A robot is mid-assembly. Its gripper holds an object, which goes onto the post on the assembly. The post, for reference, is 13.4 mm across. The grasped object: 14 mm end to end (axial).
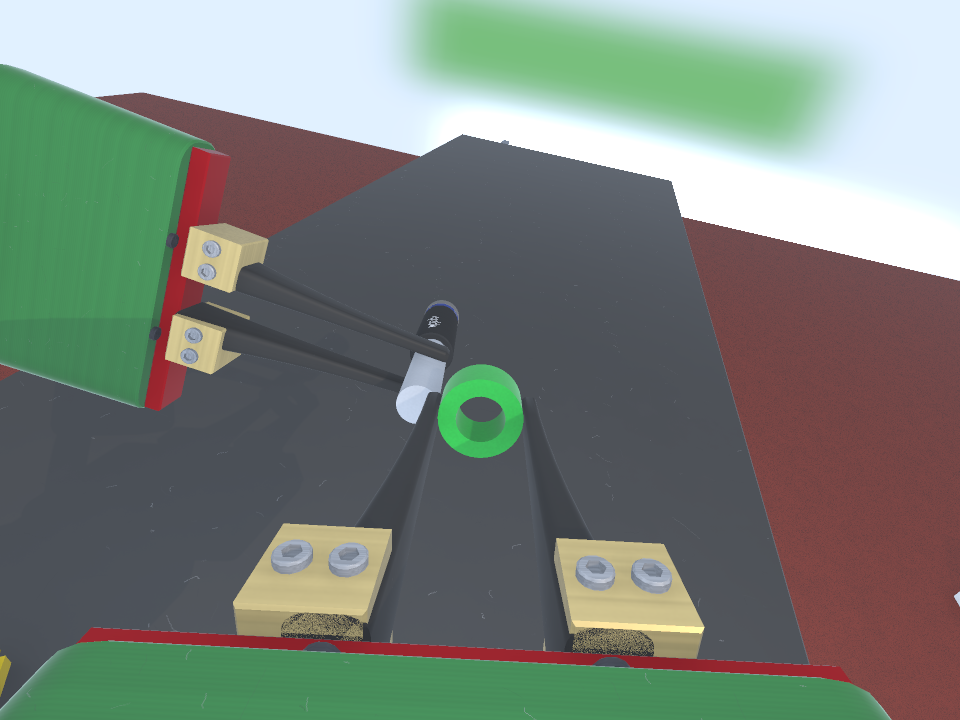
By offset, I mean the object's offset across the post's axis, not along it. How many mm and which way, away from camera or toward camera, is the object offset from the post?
4.8 mm toward the camera.
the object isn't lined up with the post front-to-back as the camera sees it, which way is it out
forward, toward the camera
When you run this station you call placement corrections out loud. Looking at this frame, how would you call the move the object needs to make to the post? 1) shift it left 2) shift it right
1
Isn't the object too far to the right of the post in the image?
Yes
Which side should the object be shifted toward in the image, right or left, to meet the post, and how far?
Left, 20.3 mm
